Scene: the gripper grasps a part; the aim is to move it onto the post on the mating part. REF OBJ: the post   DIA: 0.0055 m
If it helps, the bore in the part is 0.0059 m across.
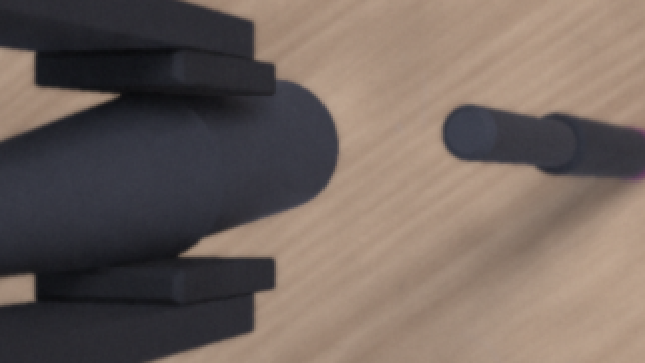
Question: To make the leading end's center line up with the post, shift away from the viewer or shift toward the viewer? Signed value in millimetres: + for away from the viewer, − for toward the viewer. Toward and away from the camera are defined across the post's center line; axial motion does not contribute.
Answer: -7.9
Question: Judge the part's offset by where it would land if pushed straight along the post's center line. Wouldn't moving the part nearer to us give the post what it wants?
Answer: Yes
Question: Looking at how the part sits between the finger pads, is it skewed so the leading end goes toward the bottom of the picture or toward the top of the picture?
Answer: up
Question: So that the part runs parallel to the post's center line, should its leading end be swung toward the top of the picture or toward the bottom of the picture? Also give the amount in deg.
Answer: down, 8°
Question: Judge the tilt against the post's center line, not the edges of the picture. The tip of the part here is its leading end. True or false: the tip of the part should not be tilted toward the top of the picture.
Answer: True
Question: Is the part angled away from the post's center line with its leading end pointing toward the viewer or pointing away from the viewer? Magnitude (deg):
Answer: toward, 2°
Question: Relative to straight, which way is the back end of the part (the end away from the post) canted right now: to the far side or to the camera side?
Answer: Far side
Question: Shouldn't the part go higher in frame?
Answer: Yes
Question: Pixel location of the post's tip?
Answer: (466, 132)
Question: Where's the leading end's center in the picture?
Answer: (281, 143)
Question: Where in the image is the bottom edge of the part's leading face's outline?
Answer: (278, 207)
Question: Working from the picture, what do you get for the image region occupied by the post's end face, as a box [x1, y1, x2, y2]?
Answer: [446, 112, 486, 153]
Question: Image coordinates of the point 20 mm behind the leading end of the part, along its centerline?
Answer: (147, 176)
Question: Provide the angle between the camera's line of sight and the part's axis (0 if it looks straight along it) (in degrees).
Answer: 28°
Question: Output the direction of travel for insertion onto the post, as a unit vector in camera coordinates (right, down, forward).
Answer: [0.31, 0.01, 0.95]
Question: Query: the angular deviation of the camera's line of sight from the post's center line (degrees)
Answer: 17°
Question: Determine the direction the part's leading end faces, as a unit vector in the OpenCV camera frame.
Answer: [0.35, -0.13, 0.93]
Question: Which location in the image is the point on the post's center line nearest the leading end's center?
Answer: (376, 121)
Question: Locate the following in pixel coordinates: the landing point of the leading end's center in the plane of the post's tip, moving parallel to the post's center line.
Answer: (384, 151)
